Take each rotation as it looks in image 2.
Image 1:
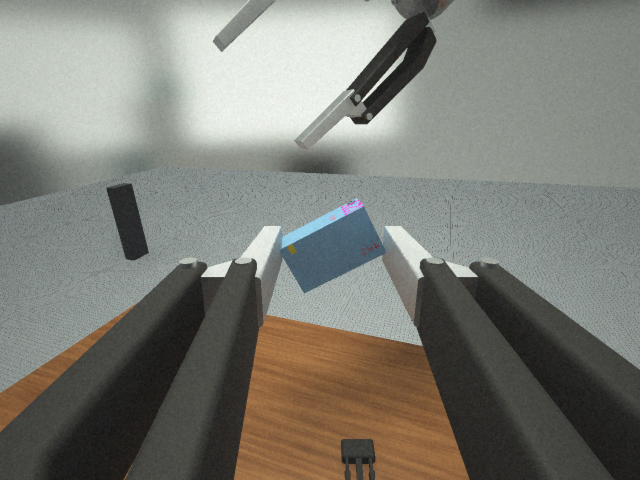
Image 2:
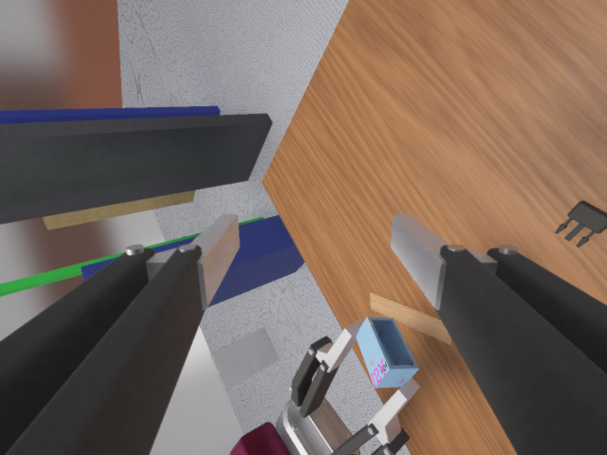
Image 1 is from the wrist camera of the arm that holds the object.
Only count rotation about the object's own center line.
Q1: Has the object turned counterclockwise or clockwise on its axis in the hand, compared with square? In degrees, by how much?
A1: Clockwise, 28 deg
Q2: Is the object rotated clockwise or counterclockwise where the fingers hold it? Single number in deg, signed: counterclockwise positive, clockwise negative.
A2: -28
